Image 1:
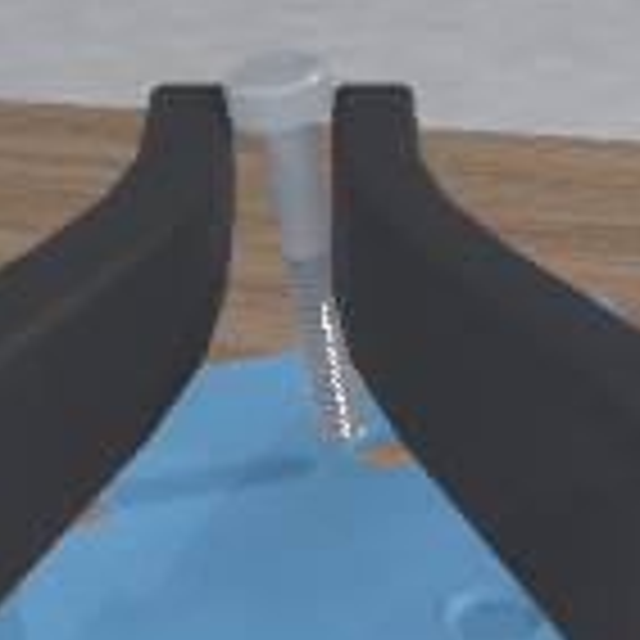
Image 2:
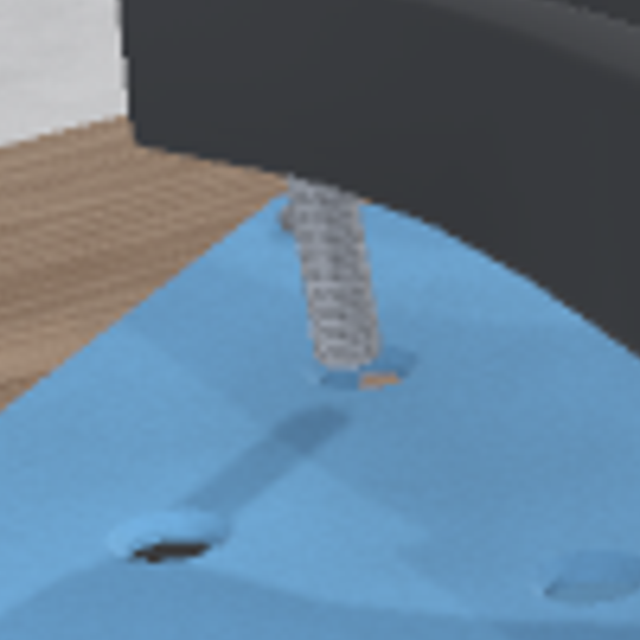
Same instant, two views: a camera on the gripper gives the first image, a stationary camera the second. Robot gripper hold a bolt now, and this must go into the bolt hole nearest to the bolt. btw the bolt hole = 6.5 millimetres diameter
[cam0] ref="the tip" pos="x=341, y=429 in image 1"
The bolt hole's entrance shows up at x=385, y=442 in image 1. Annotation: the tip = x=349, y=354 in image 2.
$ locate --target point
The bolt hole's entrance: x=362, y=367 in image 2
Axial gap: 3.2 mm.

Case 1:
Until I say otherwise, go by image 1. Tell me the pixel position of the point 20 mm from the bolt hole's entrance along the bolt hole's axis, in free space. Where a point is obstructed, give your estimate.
x=376, y=258
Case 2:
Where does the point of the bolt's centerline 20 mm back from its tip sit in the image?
x=308, y=248
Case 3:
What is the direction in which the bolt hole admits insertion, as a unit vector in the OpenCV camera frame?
[0.05, 0.91, 0.40]
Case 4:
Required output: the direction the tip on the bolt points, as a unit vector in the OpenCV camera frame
[0.16, 0.89, 0.43]
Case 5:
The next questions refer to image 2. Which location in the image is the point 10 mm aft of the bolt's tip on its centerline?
x=330, y=236
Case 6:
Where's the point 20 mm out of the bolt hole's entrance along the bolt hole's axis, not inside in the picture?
x=335, y=120
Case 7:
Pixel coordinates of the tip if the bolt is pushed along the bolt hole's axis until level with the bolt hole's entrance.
x=353, y=392
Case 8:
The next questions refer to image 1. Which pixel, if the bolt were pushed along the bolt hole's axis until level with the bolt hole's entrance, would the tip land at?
x=343, y=458
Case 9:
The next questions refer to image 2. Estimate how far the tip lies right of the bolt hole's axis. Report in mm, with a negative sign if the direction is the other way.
-0.8
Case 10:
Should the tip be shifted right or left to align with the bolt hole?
right
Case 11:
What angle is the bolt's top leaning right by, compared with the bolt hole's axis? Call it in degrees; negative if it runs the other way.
-2
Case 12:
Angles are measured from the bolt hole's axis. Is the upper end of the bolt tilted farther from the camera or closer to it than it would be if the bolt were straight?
closer
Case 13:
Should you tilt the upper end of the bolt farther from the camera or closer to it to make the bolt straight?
farther
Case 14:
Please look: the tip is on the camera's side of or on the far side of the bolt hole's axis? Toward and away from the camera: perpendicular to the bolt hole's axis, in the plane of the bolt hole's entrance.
camera's side
